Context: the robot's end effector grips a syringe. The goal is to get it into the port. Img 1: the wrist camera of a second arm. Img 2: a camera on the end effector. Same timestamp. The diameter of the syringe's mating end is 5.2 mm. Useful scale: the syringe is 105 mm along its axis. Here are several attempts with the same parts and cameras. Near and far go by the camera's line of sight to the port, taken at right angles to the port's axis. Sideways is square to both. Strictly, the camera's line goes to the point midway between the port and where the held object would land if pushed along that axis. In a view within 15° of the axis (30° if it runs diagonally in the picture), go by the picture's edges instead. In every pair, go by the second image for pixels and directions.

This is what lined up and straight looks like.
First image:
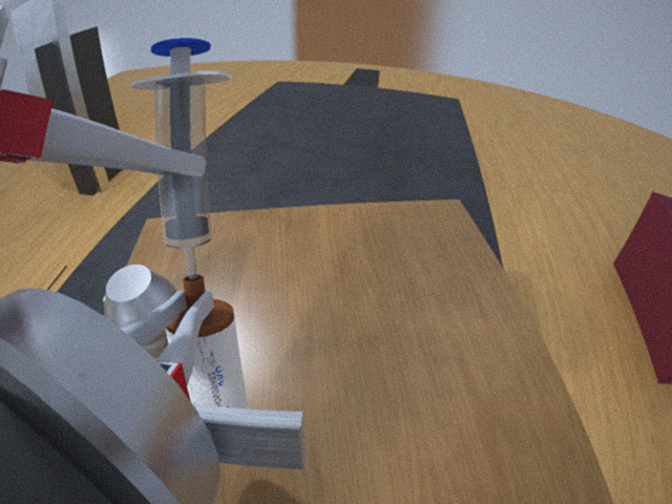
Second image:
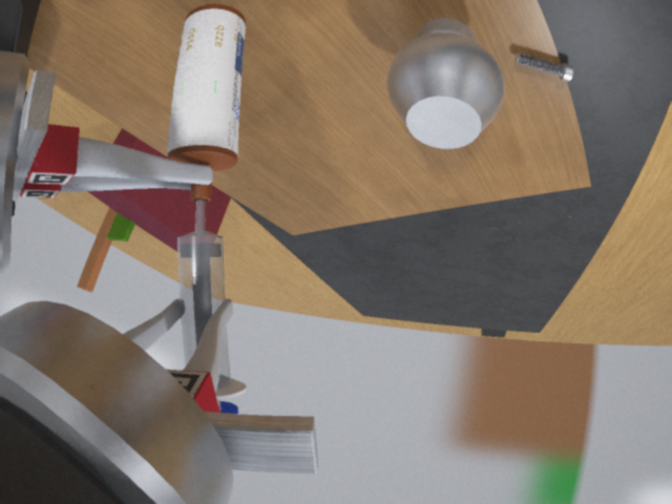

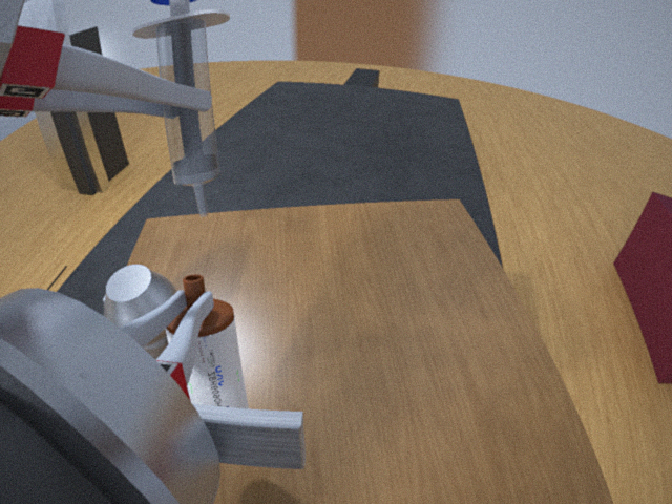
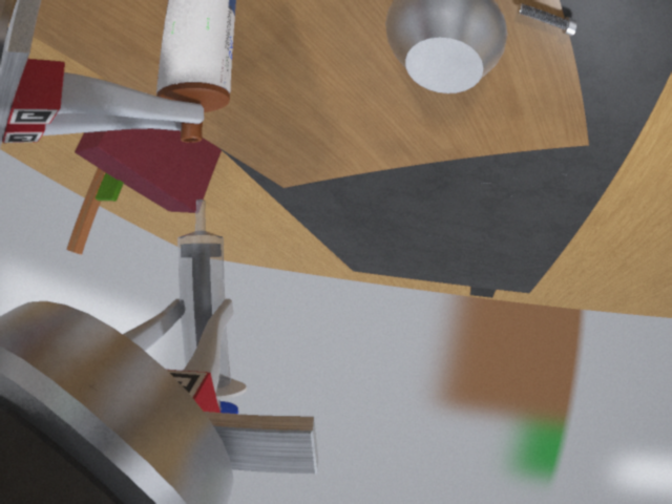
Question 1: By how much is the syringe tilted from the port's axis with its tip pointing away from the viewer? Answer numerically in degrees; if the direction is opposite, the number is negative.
6.5

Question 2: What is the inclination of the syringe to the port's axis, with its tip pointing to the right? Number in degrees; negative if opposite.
2.2
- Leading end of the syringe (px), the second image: [200, 200]
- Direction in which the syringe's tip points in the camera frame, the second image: [-0.03, -1.00, 0.04]
